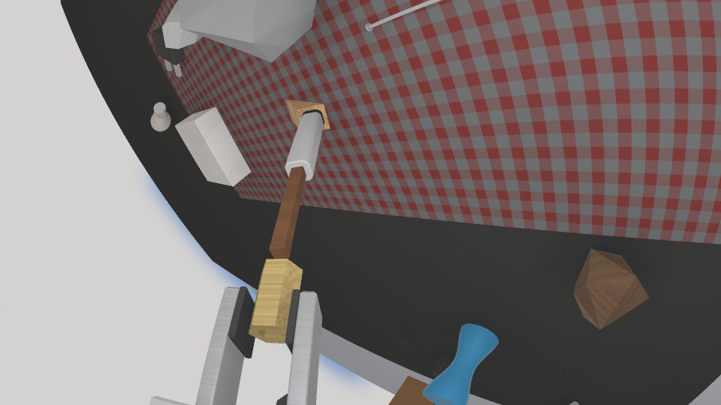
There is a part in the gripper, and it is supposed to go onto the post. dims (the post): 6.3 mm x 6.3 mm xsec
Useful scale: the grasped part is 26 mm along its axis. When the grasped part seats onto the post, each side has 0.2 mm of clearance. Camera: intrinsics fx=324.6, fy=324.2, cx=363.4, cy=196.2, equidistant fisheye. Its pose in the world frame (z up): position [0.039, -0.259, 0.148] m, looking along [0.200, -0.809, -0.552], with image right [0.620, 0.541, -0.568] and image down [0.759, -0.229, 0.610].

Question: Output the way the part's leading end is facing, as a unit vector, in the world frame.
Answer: [-0.35, -0.46, -0.82]

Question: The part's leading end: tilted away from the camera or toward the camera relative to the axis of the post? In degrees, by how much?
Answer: 0 degrees

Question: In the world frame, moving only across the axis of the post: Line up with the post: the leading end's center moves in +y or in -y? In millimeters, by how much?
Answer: 1.1 mm -y

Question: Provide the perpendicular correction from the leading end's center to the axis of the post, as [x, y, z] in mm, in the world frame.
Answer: [-1.7, -1.1, 1.3]

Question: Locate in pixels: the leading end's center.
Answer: (282,269)

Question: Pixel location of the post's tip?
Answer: (279,253)

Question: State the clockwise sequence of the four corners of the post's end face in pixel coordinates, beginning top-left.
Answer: (268,249), (284,247), (289,258), (274,259)

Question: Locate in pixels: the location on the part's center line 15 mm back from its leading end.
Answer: (275,304)

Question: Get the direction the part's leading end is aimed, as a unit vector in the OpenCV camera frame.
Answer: [0.00, -0.66, 0.75]

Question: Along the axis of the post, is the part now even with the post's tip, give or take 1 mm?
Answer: no

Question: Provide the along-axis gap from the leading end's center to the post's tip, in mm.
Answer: 7.4

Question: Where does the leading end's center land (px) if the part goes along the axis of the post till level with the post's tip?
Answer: (285,254)

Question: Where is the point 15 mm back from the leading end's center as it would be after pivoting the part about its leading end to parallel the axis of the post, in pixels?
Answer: (275,304)
